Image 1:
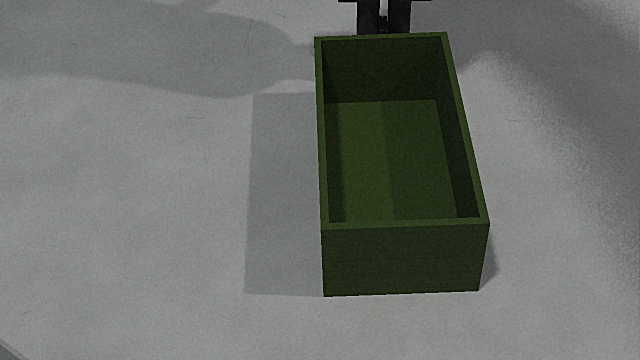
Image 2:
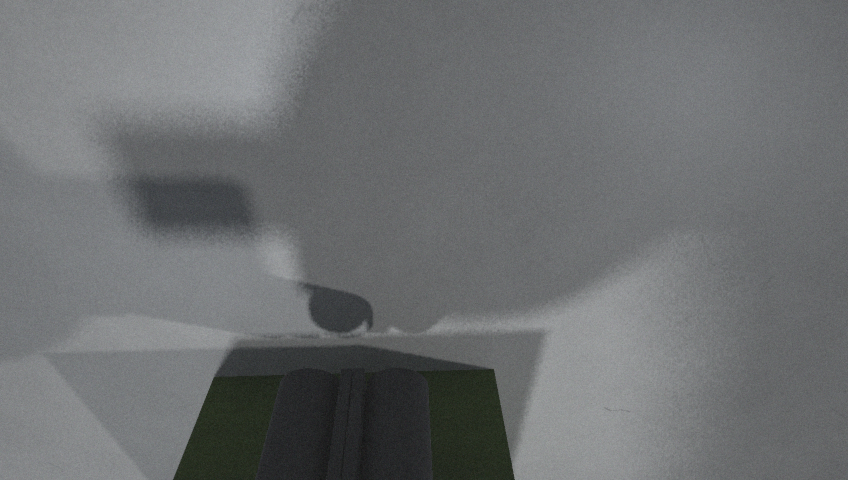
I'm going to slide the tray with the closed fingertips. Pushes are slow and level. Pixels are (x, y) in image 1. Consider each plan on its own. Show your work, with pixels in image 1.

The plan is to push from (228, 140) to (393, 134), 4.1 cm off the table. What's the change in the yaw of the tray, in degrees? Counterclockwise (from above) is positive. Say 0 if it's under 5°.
Center of mass: (389, 162)
The line of the push goes through the center of mass.
That leaves almost no lever to turn it.
Answer: 0

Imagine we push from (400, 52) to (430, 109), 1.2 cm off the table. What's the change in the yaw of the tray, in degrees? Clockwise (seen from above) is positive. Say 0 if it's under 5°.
Center of mass: (389, 162)
Looking along the push, its line passes 3.9 cm left of the center of mass.
Pushing on the left turns it clockwise.
Answer: 7

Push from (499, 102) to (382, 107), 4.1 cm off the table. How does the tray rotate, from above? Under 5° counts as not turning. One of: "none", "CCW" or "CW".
Center of mass: (389, 162)
Looking along the push, its line passes 2.1 cm right of the center of mass.
Pushing on the right turns it counterclockwise.
Answer: CCW

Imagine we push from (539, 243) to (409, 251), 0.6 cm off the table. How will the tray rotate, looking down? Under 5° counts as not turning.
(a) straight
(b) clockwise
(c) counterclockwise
Center of mass: (389, 162)
Looking along the push, its line passes 5.3 cm left of the center of mass.
Pushing on the left turns it clockwise.
Answer: b

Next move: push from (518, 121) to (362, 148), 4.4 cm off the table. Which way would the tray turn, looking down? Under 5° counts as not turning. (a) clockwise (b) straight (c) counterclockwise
Center of mass: (389, 162)
Looking along the push, its line passes 1.1 cm left of the center of mass.
Pushing on the left turns it clockwise.
Answer: a
